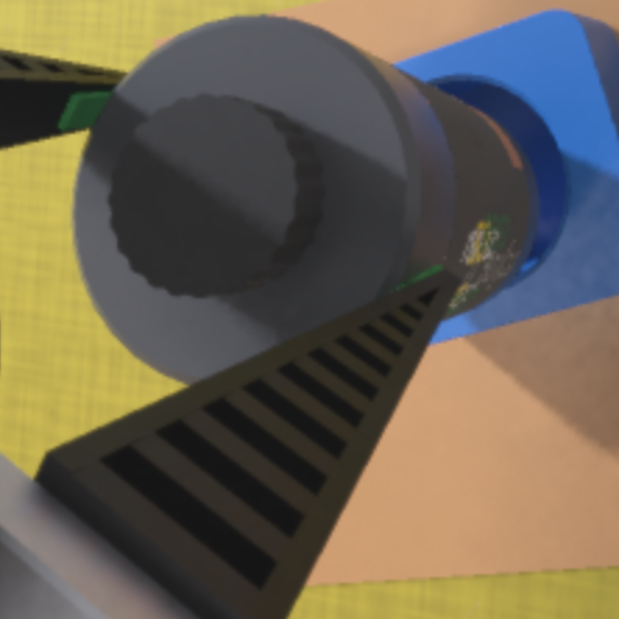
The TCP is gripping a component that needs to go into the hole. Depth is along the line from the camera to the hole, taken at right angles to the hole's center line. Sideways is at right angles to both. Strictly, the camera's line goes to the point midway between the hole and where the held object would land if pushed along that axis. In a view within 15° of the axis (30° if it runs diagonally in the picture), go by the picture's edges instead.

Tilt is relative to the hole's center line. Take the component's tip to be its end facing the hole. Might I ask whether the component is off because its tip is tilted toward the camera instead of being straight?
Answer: No

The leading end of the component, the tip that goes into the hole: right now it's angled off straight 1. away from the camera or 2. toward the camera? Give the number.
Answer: 1

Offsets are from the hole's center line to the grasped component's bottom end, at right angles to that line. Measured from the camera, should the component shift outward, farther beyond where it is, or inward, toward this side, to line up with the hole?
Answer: Inward

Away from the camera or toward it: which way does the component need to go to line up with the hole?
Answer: toward

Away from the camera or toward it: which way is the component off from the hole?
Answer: away

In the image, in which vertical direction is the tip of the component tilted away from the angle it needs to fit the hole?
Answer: Down

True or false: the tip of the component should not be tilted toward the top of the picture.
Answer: False

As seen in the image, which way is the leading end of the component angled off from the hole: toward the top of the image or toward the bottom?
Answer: bottom

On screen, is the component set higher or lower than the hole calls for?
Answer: lower
